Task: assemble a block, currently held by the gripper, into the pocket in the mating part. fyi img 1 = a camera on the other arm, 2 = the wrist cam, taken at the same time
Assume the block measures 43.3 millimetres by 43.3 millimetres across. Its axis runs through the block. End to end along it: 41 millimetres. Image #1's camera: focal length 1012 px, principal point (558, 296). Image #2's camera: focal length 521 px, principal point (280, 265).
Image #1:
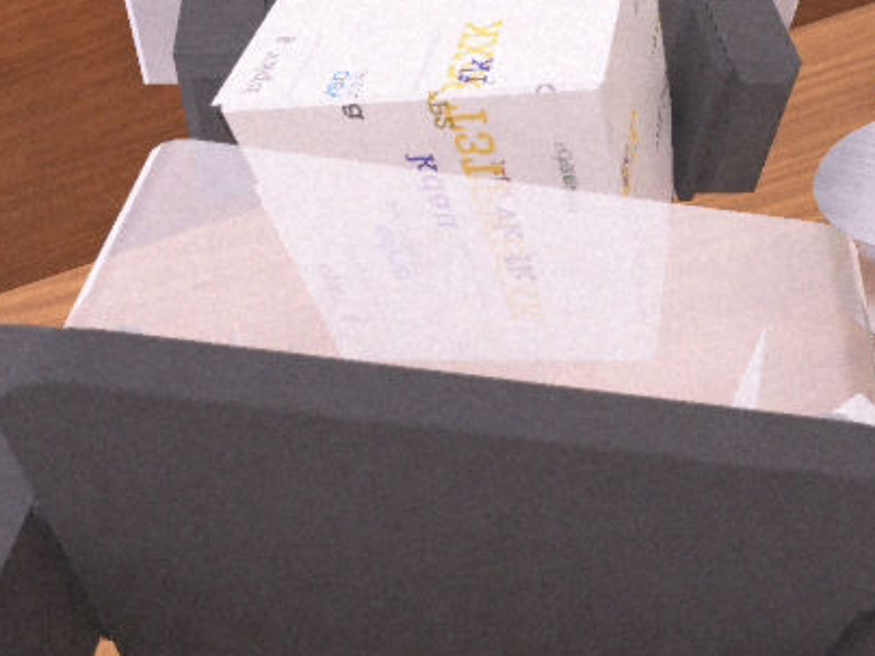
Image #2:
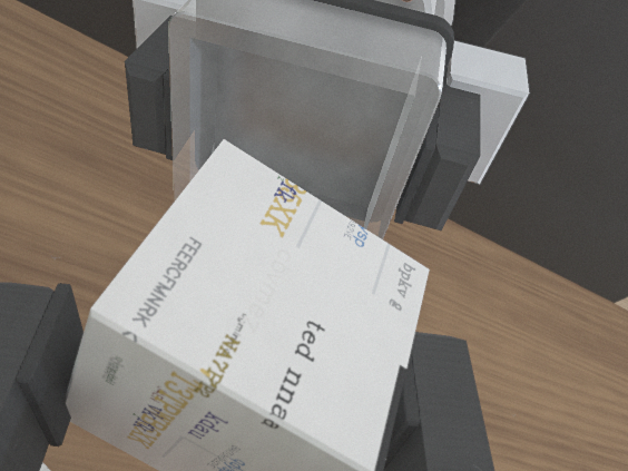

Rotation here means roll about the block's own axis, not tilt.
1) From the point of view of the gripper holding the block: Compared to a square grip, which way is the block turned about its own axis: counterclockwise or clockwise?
Clockwise
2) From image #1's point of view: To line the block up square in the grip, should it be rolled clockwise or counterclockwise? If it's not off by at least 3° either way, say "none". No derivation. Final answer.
Clockwise
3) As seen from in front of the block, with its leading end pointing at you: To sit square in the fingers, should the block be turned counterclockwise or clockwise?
Clockwise
